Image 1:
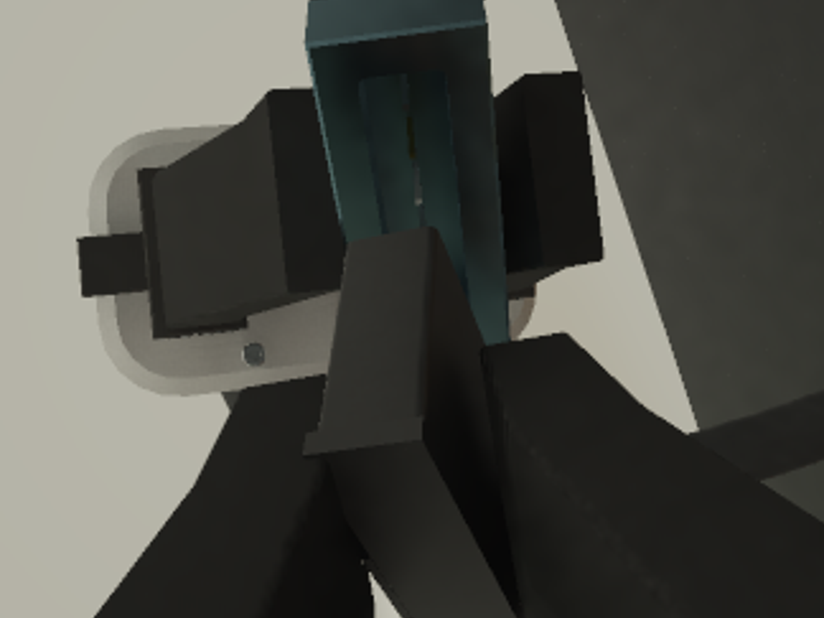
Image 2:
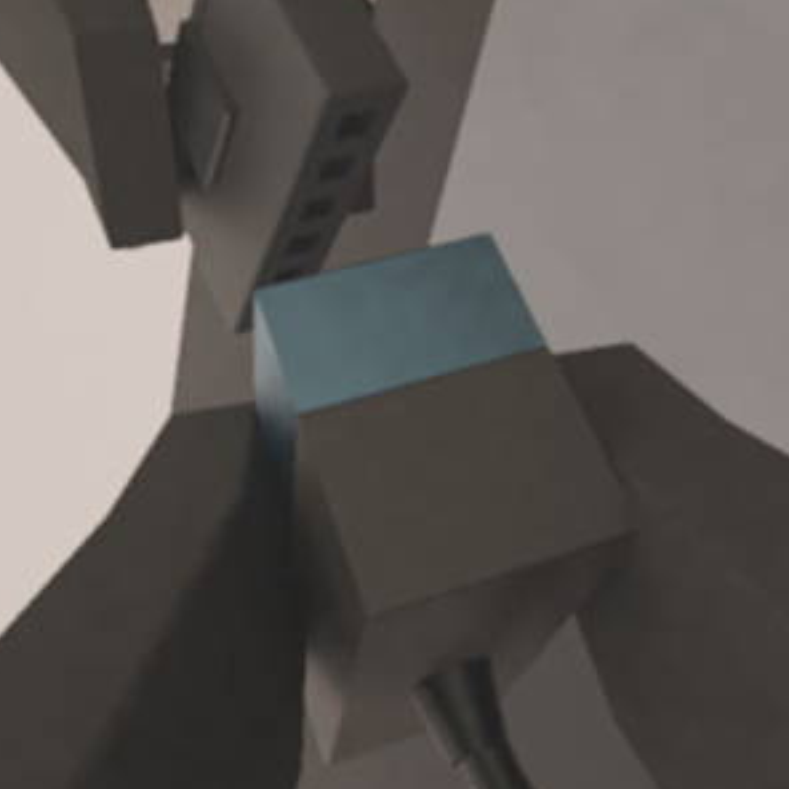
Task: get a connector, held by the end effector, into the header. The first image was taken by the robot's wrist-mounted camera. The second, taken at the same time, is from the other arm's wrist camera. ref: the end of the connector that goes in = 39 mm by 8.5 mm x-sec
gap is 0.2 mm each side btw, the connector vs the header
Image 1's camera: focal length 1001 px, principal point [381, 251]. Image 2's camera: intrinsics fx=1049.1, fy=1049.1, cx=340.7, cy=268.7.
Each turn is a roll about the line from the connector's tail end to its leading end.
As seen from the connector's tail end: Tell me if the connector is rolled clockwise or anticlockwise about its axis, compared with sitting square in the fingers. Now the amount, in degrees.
12 degrees anticlockwise
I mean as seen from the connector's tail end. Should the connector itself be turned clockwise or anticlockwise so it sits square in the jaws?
clockwise
